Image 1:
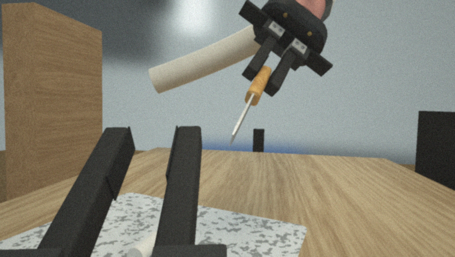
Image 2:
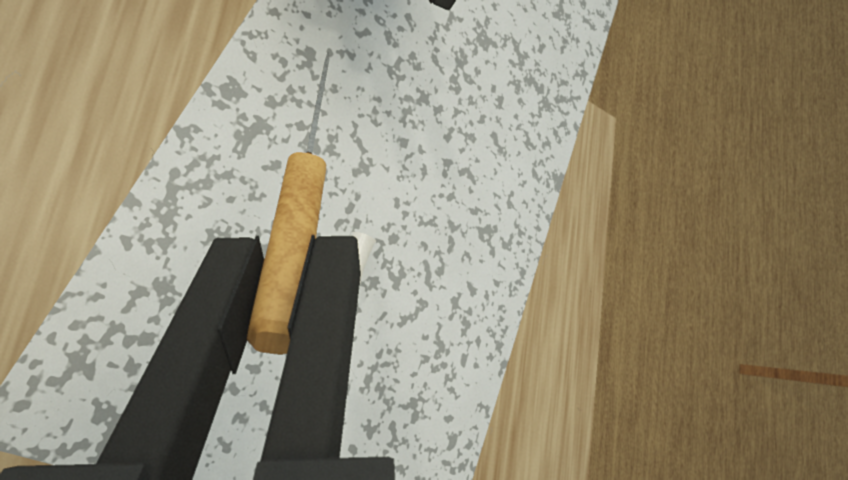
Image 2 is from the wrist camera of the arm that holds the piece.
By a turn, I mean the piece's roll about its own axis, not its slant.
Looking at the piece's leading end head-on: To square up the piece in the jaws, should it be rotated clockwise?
Yes

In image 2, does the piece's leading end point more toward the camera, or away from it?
Away

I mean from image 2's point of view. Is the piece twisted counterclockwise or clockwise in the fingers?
Clockwise
